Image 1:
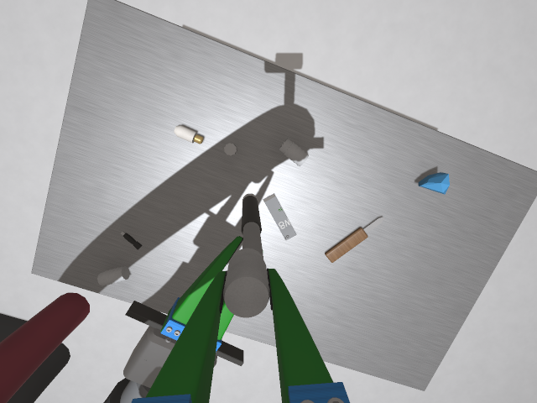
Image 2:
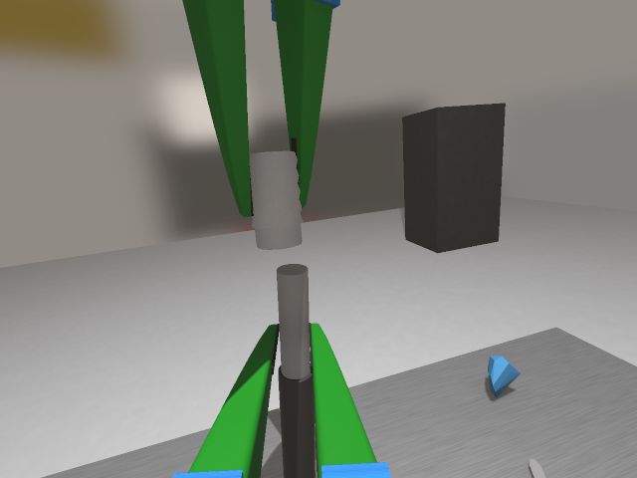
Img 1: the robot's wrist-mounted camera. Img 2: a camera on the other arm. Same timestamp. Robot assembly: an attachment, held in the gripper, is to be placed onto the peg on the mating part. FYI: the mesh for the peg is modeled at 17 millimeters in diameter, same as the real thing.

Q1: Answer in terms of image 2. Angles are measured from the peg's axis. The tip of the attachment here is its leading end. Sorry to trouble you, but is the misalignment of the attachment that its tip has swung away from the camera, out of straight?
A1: No
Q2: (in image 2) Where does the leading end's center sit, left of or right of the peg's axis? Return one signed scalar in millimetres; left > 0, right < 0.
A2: 6.2
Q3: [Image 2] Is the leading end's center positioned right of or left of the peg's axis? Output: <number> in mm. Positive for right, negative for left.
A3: -6.2
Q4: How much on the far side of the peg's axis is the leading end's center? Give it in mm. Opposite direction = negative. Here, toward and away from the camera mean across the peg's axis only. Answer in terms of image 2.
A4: 2.0
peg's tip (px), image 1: (252, 260)
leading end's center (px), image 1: (247, 263)
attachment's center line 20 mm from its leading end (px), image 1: (247, 276)
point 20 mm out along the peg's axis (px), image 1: (253, 273)
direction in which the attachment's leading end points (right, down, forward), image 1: [-0.07, -0.16, 0.98]
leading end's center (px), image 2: (279, 244)
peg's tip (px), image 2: (292, 269)
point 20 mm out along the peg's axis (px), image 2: (291, 233)
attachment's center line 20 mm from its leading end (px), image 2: (275, 206)
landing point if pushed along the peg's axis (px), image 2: (280, 268)
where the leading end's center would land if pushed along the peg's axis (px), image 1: (247, 254)
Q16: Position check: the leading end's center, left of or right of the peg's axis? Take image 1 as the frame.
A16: left
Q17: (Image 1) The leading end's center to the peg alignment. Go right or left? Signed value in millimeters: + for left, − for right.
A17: -4.3
